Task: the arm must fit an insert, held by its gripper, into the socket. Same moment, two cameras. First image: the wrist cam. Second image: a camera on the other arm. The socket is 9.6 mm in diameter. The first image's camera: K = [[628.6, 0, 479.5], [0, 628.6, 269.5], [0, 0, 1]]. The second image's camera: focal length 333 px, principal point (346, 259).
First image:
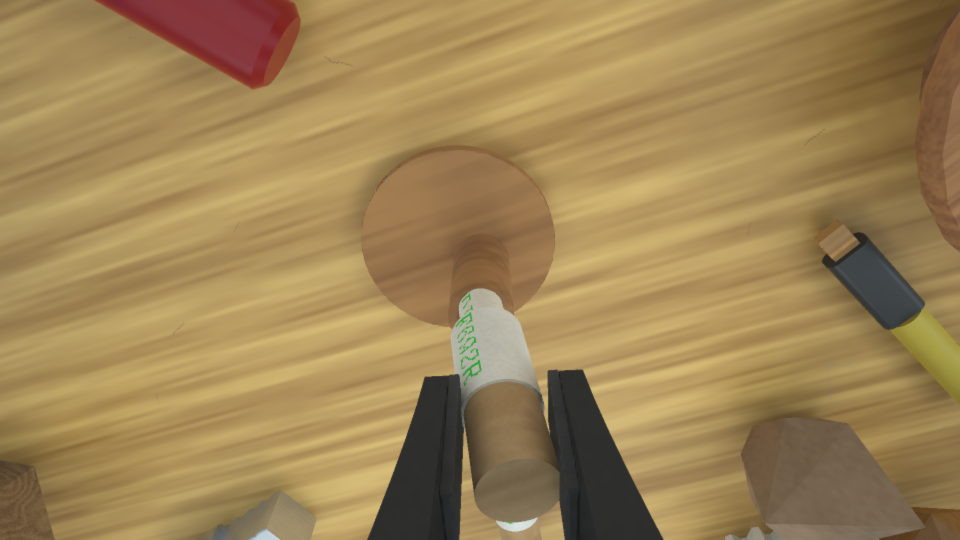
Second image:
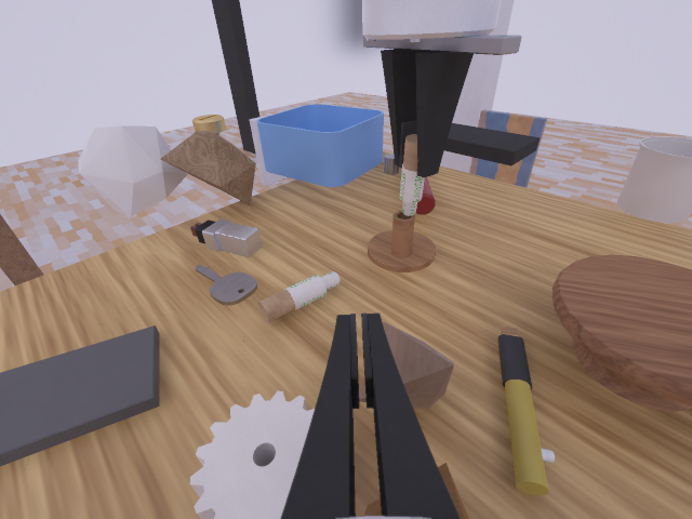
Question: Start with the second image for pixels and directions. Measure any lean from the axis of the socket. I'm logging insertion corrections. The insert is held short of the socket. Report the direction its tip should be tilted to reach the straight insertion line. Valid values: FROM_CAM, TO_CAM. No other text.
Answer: TO_CAM

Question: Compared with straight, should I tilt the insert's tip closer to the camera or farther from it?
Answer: Closer to the camera.

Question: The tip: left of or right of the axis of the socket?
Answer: right

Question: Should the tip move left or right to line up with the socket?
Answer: left

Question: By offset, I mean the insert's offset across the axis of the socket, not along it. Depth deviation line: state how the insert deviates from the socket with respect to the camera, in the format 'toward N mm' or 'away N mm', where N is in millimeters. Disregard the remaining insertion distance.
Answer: away 2.7 mm

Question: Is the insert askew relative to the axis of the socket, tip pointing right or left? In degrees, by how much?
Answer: left, 1 degree

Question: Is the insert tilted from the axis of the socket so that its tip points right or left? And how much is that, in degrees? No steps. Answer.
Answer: left, 1 degree
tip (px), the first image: (479, 303)
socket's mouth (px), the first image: (481, 317)
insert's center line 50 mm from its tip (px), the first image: (517, 484)
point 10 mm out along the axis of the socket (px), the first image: (481, 342)
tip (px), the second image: (408, 212)
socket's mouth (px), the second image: (404, 215)
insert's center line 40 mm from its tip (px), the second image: (415, 157)
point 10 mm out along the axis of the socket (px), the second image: (405, 201)
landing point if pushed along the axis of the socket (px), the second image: (408, 213)
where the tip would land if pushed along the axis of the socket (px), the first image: (479, 301)

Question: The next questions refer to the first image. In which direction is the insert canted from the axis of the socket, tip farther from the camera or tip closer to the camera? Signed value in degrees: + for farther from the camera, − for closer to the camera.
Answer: -3

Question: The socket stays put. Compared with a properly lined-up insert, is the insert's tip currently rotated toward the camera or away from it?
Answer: The tip is rotated 3° toward the camera.

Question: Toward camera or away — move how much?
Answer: 4.1 mm away from the camera.

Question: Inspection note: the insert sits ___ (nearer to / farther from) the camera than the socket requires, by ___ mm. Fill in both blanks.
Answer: Nearer to, 4.1 mm
